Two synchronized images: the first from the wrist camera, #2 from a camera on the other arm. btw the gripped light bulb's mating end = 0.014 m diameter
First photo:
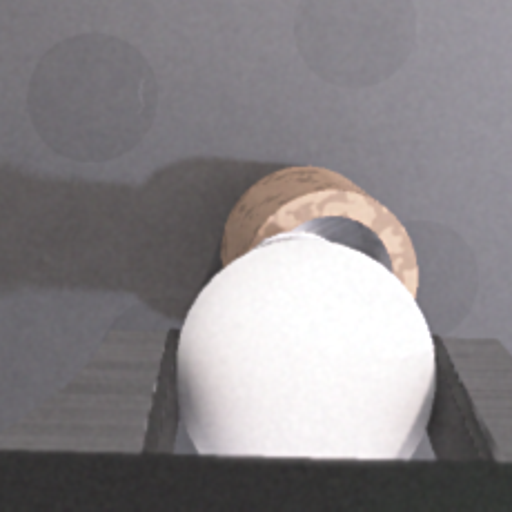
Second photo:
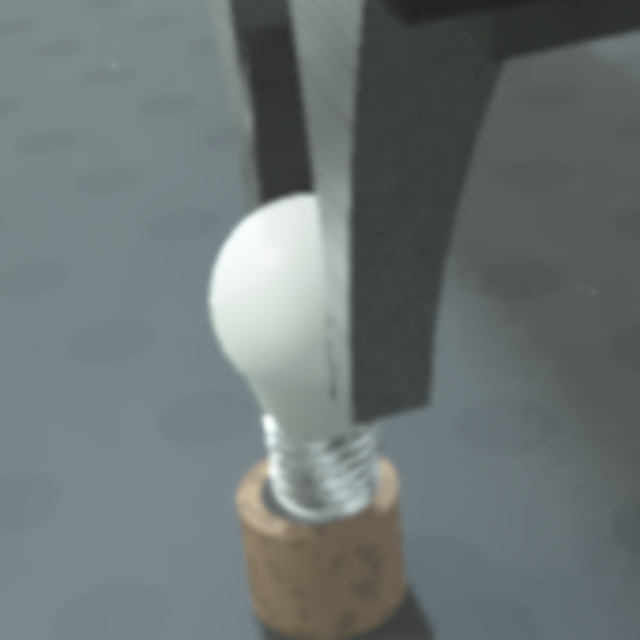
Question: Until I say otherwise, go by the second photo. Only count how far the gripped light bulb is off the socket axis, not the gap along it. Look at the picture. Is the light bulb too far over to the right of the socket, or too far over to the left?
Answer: right
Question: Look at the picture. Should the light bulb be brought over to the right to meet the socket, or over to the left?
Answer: left
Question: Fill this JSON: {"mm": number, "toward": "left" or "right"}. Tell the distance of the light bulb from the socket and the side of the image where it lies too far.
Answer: {"mm": 1.3, "toward": "right"}
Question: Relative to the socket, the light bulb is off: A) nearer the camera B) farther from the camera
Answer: A
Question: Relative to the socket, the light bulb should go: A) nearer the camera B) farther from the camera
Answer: B
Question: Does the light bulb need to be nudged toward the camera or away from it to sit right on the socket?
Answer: Away from it
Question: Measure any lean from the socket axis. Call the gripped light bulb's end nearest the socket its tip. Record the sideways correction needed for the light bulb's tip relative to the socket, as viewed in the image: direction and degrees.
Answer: Right, 2.2°
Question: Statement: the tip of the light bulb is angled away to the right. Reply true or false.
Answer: false
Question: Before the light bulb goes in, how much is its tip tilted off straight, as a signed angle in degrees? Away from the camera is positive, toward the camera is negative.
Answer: +9.8°
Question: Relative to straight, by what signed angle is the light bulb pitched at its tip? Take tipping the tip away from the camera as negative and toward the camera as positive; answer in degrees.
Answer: -9.8°
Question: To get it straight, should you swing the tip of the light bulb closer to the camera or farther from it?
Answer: closer
